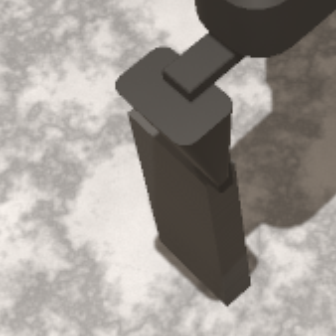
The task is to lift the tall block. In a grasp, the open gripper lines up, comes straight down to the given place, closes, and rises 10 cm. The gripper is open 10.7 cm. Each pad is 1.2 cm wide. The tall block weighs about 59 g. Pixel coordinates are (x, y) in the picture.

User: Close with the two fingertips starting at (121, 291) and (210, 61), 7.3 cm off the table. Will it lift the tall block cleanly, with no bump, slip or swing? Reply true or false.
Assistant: true
